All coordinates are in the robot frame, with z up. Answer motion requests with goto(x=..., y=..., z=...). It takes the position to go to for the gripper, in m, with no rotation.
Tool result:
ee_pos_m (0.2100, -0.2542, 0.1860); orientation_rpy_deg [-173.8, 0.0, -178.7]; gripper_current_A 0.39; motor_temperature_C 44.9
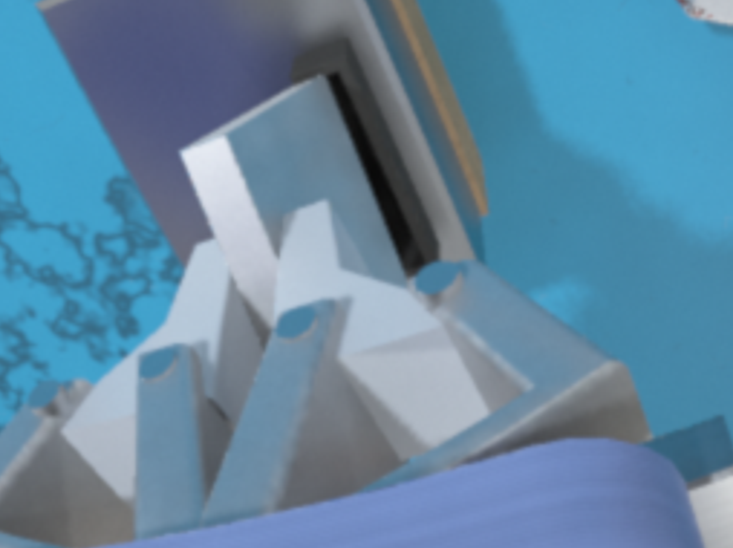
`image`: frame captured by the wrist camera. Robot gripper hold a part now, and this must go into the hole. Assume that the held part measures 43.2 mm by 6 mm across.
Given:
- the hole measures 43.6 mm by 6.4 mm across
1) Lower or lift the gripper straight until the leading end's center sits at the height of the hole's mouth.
goto(x=0.2100, y=-0.2542, z=0.1783)

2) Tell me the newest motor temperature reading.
44.9 C
